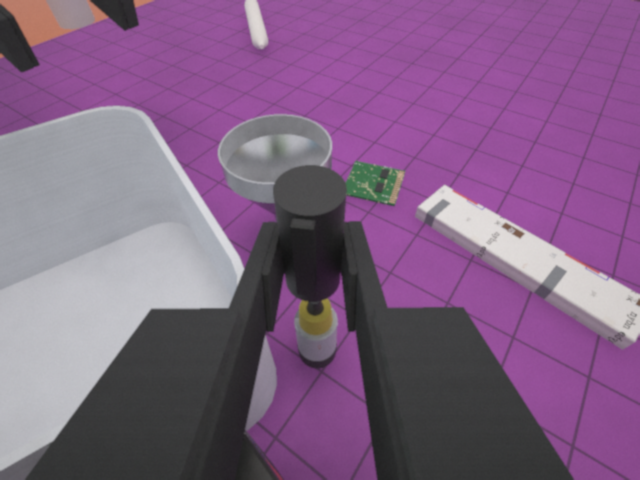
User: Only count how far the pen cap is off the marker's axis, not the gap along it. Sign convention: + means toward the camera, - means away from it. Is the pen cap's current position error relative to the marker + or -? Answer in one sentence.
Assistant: The error is +.
